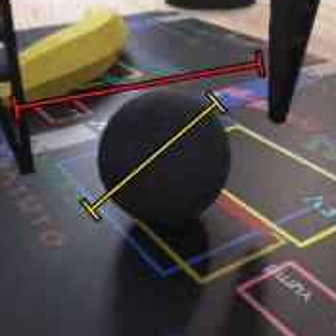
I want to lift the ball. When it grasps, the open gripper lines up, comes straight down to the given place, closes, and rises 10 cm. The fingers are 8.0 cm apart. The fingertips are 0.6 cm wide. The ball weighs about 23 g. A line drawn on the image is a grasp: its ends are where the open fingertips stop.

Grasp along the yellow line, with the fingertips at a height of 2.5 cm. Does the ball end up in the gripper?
Yes.
